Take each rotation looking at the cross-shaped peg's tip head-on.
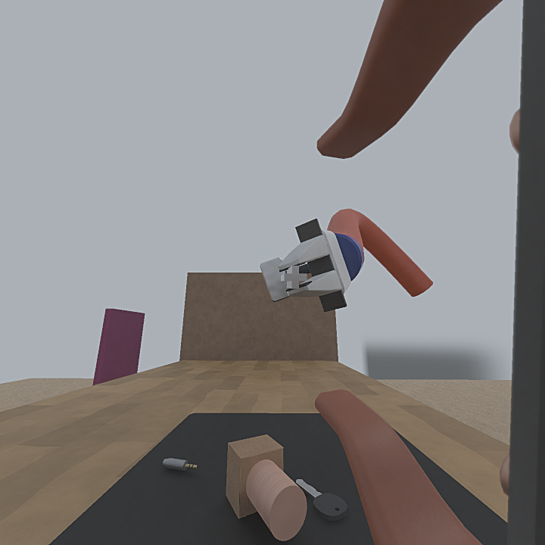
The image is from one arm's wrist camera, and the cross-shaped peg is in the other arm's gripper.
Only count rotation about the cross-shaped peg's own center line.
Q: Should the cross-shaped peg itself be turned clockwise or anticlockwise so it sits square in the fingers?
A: anticlockwise
